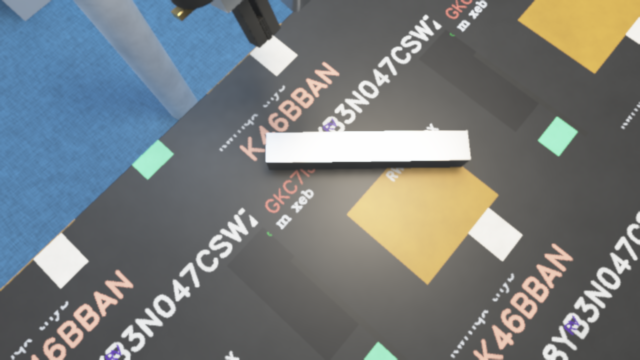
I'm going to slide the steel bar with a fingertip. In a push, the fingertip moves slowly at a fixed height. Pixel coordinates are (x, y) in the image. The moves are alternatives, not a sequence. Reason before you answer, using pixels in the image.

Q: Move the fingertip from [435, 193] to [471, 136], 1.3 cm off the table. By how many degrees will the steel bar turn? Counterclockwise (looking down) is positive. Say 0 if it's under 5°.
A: Center of mass: [366, 150]
Looking along the push, its line passes 8.7 cm right of the center of mass.
Pushing on the right turns it counterclockwise.
Answer: 17

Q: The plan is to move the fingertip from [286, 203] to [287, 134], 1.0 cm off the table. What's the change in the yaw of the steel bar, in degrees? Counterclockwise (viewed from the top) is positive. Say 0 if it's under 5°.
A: Center of mass: [366, 150]
Looking along the push, its line passes 8.7 cm left of the center of mass.
Pushing on the left turns it clockwise.
Answer: -24

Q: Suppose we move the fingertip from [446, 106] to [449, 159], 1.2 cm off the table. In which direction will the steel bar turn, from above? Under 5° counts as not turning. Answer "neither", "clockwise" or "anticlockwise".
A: Center of mass: [366, 150]
Looking along the push, its line passes 9.1 cm left of the center of mass.
Pushing on the left turns it clockwise.
Answer: clockwise

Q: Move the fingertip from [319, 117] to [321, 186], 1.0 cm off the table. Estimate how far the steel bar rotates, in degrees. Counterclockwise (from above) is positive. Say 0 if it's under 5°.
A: Center of mass: [366, 150]
Looking along the push, its line passes 5.0 cm right of the center of mass.
Pushing on the right turns it counterclockwise.
Answer: 32

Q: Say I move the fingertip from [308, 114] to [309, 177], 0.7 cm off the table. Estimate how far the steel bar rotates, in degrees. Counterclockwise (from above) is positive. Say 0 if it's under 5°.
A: Center of mass: [366, 150]
Looking along the push, its line passes 6.3 cm right of the center of mass.
Pushing on the right turns it counterclockwise.
Answer: 26

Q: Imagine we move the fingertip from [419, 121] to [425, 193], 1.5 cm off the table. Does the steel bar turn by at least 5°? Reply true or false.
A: Center of mass: [366, 150]
Looking along the push, its line passes 6.1 cm left of the center of mass.
Pushing on the left turns it clockwise.
Answer: true

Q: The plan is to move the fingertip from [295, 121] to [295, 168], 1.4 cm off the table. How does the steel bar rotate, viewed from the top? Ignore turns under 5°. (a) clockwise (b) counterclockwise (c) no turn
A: Center of mass: [366, 150]
Looking along the push, its line passes 7.7 cm right of the center of mass.
Pushing on the right turns it counterclockwise.
Answer: b
